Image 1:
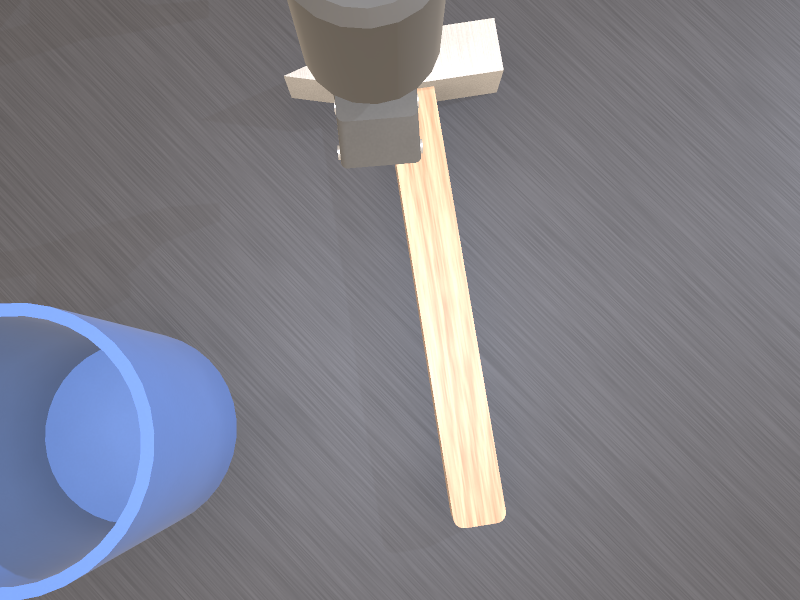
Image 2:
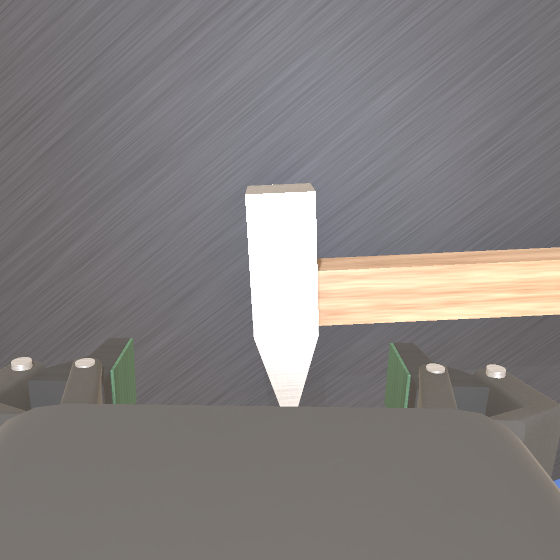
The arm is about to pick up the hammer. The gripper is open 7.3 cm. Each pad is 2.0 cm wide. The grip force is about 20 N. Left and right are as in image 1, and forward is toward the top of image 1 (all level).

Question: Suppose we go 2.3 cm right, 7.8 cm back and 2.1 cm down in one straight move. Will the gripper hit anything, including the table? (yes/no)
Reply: no
